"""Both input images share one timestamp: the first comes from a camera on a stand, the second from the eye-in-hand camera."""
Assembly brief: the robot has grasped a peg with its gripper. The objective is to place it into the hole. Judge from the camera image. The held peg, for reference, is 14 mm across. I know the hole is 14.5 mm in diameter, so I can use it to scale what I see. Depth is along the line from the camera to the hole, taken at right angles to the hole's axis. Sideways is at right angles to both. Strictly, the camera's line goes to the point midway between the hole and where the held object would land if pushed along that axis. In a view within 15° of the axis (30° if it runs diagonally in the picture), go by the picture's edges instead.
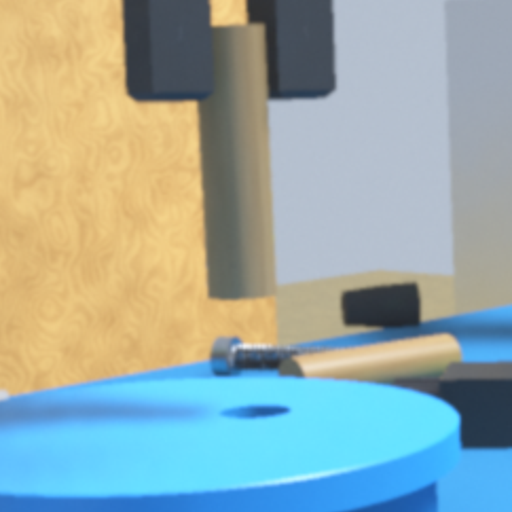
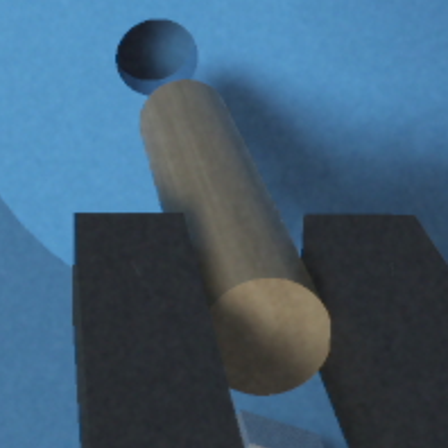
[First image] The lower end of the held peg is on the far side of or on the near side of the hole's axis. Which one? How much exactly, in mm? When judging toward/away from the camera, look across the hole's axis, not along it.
Far side, 1 mm
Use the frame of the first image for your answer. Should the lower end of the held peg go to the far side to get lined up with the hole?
No
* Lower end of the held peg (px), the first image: [242, 295]
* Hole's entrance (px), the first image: [255, 411]
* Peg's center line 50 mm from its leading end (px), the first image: [229, 42]
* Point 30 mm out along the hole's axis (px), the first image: [248, 263]
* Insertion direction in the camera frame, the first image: [0.03, 0.99, 0.15]
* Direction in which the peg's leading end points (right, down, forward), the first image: [0.04, 0.99, 0.15]
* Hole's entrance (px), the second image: [156, 57]
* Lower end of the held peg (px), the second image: [183, 121]
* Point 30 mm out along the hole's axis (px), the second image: [184, 131]
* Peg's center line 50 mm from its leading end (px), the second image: [258, 318]
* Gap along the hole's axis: 24 mm
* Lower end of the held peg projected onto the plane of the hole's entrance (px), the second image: [161, 65]
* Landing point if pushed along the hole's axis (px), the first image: [248, 411]
